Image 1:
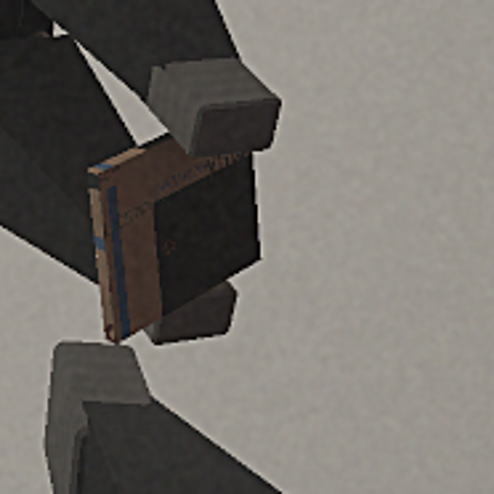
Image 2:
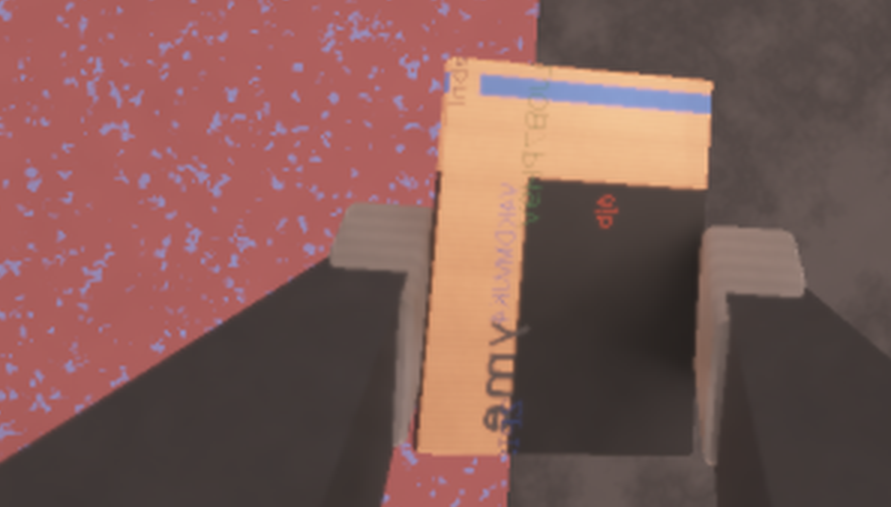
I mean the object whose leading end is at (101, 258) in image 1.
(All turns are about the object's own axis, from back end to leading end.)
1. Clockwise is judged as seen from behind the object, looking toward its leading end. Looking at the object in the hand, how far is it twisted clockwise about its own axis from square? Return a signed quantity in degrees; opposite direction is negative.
18
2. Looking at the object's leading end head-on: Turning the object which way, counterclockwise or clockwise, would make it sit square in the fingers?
Clockwise
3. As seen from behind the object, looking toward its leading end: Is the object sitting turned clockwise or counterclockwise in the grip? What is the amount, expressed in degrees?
Clockwise, 18°
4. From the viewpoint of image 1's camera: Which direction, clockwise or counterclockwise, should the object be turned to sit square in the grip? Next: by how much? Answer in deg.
Clockwise, 18°
